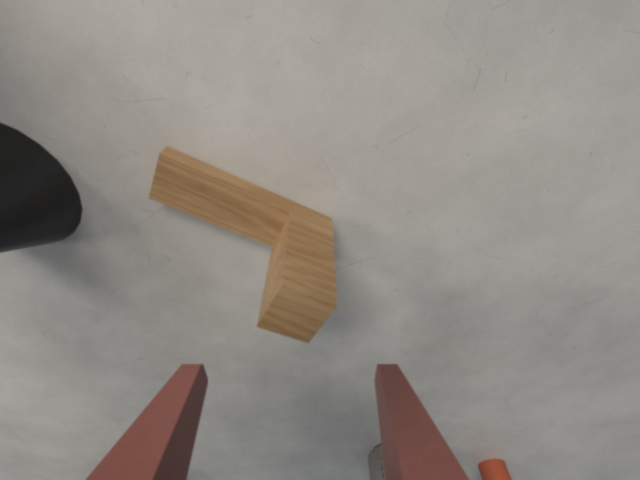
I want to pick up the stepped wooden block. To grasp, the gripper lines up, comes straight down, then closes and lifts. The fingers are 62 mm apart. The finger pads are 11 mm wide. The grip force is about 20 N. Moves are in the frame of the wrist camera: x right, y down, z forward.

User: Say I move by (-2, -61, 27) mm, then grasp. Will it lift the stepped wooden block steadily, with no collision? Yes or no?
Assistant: No

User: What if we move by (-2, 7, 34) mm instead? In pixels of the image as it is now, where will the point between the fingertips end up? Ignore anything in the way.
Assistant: (292, 358)

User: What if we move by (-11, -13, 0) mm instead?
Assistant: (261, 334)

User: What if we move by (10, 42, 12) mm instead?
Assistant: (317, 465)

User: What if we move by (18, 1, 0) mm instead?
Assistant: (340, 374)
